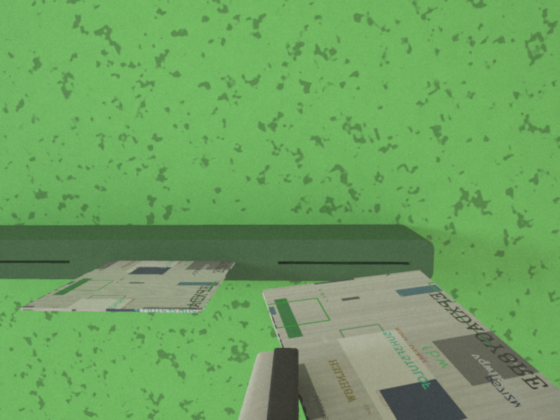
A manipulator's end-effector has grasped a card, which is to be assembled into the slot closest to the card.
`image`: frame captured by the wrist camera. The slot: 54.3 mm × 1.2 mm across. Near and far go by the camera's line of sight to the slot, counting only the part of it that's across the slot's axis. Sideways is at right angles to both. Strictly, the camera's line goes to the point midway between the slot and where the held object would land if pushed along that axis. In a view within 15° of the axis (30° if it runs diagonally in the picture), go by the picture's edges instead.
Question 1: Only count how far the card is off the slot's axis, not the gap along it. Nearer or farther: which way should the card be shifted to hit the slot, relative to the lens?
Farther
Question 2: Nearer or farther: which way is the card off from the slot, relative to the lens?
Nearer
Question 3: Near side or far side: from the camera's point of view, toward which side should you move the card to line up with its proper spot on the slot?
Far side
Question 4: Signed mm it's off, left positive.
1.9 mm
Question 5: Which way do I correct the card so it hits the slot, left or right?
right
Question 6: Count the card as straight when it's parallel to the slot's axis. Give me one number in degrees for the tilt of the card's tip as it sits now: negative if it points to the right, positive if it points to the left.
+11°
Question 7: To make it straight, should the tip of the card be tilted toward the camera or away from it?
The tip should be tilted 18° away from the camera.
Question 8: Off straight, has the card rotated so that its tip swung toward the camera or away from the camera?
Toward the camera
